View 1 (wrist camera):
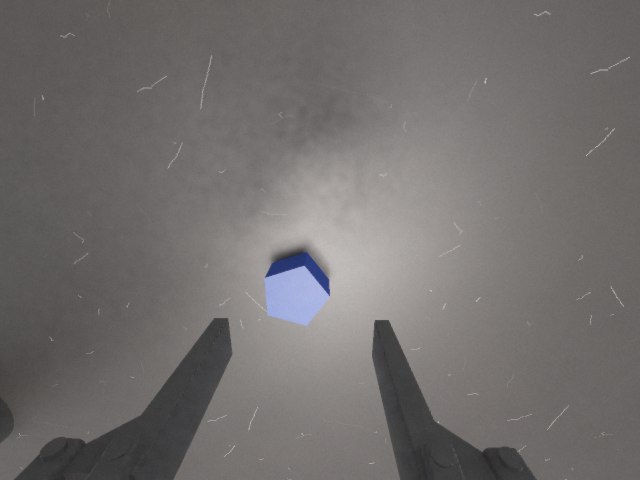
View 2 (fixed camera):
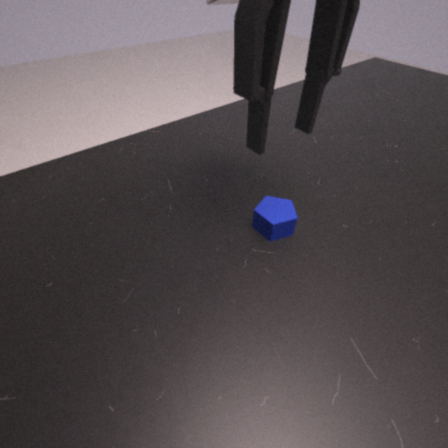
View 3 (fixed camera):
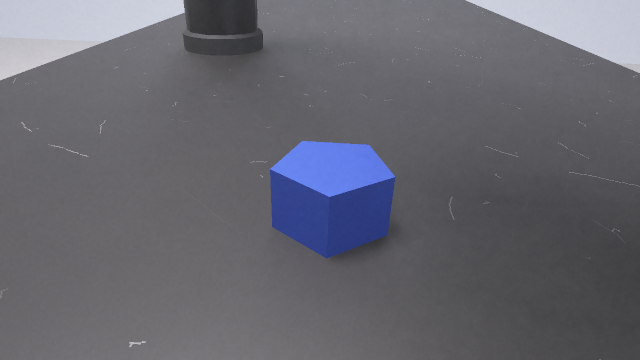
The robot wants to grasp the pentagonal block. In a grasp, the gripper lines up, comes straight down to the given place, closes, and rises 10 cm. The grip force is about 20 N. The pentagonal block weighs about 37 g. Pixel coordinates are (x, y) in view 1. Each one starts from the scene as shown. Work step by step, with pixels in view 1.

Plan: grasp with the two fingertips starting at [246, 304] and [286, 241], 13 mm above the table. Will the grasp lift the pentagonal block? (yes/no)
Way in: clear.
The fingers overlap it by 15 mm from their tips.
They meet a corner or a slope.
That's too steep for friction to hold.
Answer: no

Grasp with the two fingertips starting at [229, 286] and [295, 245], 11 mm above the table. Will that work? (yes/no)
Way in: clear.
The fingers overlap it by 17 mm from their tips.
They meet a corner or a slope.
That's too steep for friction to hold.
Answer: no

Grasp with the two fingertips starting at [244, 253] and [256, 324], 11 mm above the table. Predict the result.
Way in: clear.
Between the pads: nothing. They close 5 mm to the side of it.
Answer: The fingers miss it, and close on air.
